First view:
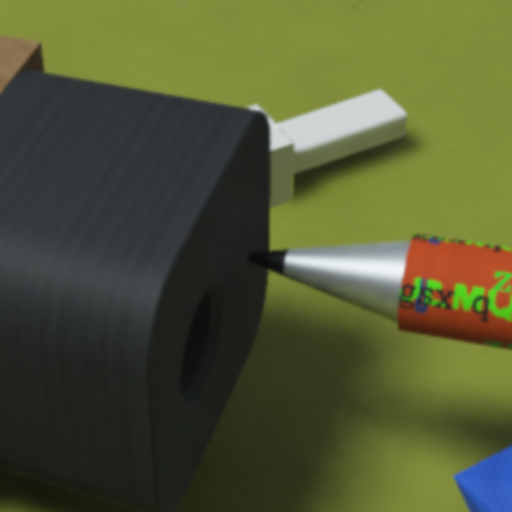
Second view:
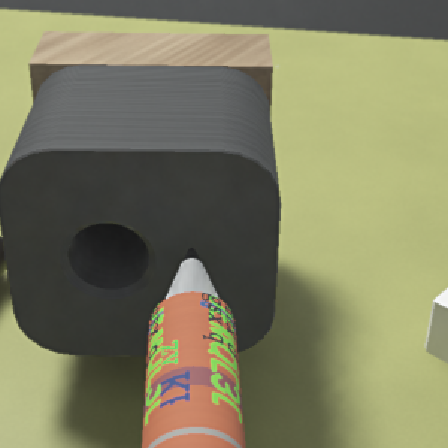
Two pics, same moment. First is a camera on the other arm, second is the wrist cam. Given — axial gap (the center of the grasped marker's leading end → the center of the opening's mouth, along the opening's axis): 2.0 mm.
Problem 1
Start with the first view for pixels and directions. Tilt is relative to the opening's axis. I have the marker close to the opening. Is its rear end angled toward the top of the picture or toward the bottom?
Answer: Top

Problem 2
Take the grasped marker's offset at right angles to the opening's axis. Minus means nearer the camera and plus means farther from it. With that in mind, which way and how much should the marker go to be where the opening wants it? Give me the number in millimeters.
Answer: -9.1 mm

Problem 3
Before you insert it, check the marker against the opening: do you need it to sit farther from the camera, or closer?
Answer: Closer

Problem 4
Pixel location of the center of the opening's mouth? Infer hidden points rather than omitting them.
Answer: (202, 344)

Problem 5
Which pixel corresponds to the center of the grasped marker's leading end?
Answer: (249, 256)

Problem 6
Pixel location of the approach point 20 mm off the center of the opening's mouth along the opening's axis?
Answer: (329, 376)

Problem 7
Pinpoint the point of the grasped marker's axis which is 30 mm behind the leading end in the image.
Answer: (440, 287)

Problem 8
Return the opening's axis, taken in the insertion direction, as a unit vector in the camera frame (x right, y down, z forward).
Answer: [-0.90, -0.21, 0.38]

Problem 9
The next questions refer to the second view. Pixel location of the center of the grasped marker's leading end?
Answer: (191, 251)

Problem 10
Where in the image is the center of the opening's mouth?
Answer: (108, 261)

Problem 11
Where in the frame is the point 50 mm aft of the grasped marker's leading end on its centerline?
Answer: (193, 427)

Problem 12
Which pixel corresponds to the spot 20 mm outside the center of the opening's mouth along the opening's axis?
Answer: (96, 323)

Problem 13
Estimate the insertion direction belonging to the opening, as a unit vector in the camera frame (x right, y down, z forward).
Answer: [-0.02, -0.53, 0.85]

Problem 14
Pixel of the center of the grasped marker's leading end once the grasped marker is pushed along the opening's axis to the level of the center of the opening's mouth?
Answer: (191, 245)

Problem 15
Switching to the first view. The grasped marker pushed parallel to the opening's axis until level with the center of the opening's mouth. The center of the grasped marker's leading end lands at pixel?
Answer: (237, 254)
